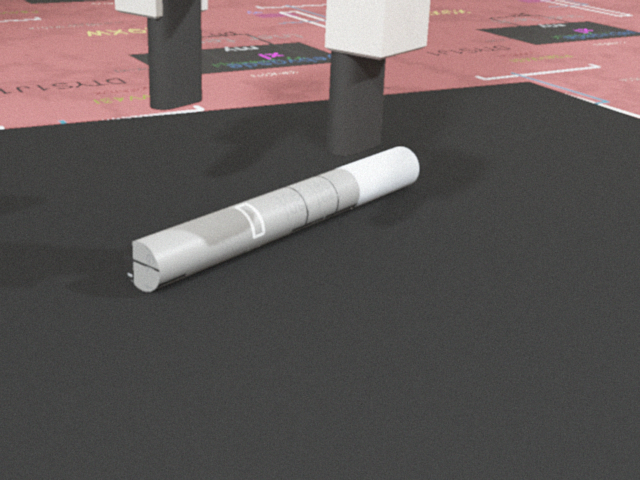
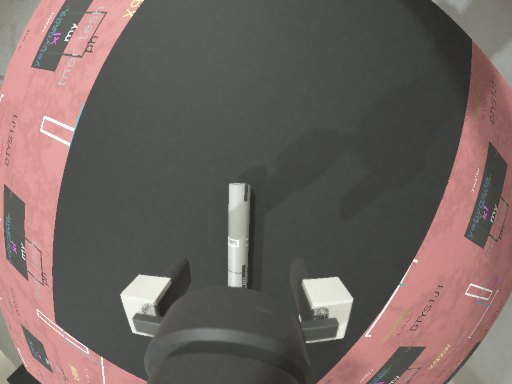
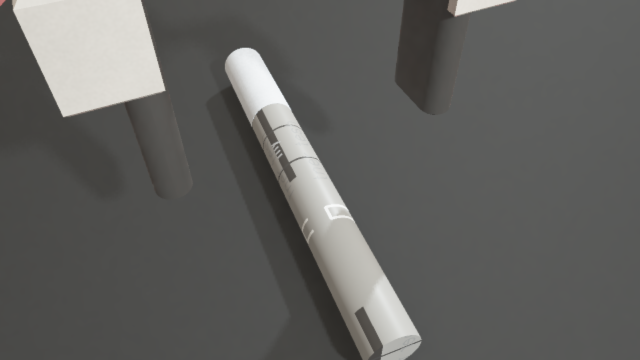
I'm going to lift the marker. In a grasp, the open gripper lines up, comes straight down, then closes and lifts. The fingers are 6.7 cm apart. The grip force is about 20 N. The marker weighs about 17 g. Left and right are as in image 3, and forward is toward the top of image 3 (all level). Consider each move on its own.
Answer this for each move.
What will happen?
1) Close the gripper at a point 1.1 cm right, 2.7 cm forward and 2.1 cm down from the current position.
The fingers miss it, and close on air.
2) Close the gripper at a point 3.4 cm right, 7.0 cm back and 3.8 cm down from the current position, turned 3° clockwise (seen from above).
The fingers miss it, and close on air.
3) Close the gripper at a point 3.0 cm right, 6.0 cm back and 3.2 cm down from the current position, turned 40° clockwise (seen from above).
A finger catches its edge, and pushes it aside.
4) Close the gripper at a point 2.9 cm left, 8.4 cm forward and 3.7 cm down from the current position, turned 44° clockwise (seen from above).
It slips out as the fingers close.
